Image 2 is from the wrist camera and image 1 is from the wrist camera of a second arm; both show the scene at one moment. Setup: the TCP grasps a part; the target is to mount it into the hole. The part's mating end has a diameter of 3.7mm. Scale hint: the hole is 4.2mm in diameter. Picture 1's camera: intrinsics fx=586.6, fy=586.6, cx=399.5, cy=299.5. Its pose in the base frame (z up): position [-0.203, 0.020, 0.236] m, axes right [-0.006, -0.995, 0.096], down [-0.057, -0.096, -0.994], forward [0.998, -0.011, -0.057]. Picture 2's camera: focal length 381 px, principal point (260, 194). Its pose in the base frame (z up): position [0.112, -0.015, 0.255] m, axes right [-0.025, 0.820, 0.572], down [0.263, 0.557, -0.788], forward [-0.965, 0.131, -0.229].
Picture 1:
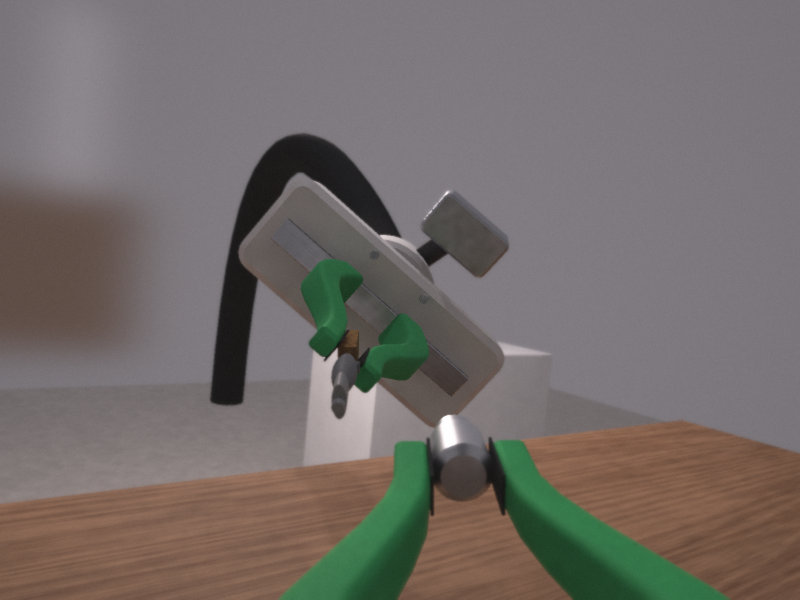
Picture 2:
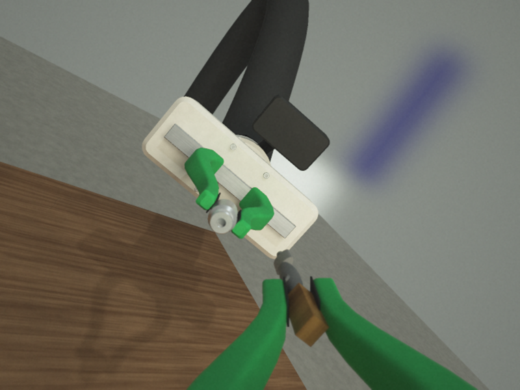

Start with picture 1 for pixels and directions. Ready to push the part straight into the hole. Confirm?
No. Tilt the part's tail end 2.3° to the right, pivoting on its tip. Move the part 3.0 cm to the right and 0.5 cm further from the camera. Then push it straight in.

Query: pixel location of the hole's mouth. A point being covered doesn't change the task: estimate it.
(454, 434)

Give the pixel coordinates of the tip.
(337, 408)

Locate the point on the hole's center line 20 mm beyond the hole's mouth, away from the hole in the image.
(448, 407)

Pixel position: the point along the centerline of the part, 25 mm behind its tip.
(343, 377)

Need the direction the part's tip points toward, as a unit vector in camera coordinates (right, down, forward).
[0.03, 0.19, -0.98]

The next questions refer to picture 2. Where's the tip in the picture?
(280, 254)

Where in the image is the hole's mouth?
(221, 222)

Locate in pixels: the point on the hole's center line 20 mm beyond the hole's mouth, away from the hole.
(218, 235)

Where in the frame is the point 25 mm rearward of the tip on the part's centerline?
(288, 275)

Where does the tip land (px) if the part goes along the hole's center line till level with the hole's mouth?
(279, 253)

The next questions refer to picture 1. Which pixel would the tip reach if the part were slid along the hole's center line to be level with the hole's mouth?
(337, 410)

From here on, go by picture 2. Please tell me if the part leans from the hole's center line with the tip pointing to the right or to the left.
left

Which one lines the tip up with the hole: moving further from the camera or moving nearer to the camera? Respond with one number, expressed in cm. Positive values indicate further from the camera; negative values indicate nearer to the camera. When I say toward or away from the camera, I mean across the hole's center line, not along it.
-1.6

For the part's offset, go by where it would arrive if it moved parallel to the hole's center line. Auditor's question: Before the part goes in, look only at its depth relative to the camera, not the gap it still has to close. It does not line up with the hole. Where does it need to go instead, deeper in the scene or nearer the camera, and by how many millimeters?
Nearer the camera, 16 mm
